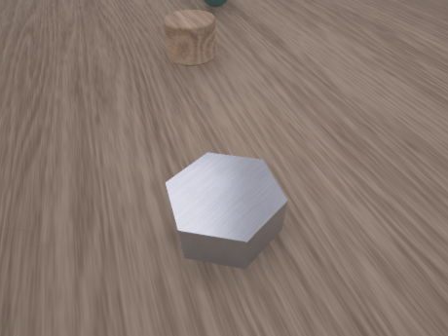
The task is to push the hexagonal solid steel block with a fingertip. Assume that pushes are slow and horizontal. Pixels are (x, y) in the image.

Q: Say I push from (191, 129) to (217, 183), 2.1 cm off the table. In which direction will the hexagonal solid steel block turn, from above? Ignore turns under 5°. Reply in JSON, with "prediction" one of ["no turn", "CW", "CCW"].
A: {"prediction": "no turn"}
